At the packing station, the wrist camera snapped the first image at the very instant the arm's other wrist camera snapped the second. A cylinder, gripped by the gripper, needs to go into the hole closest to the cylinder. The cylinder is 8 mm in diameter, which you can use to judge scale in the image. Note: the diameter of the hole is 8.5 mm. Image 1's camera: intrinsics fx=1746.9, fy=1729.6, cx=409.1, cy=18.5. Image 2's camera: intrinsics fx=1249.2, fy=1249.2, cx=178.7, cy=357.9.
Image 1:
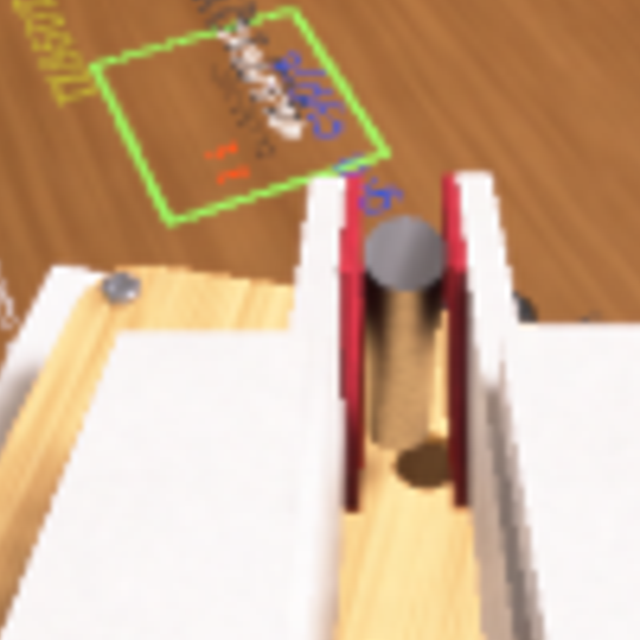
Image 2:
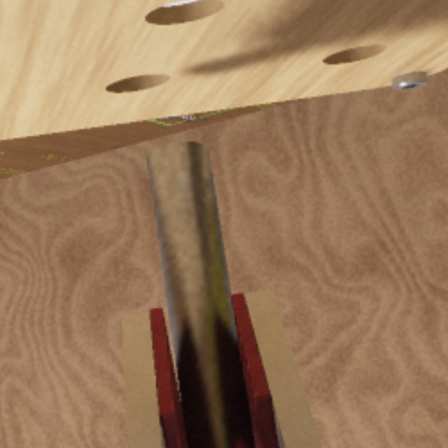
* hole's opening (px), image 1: (426, 460)
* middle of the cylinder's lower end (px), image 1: (397, 418)
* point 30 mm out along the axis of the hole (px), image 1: (425, 291)
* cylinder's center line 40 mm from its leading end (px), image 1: (404, 258)
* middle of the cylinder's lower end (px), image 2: (177, 155)
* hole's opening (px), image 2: (137, 83)
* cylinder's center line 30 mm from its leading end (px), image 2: (212, 384)
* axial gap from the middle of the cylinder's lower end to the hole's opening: 10.2 mm
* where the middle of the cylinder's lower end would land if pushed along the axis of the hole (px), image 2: (163, 75)
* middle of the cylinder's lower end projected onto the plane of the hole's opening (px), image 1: (398, 473)
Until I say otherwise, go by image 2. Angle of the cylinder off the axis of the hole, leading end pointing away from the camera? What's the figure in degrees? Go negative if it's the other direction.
15.9
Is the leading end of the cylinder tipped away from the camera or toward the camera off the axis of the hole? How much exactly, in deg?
away, 15.9°
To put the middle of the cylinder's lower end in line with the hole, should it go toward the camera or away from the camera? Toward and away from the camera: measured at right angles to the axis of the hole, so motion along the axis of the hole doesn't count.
away
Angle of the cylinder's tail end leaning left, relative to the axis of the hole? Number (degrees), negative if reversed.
1.7
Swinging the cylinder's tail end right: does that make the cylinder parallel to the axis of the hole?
yes
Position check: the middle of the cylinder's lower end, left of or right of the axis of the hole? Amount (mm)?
right, 3.4 mm
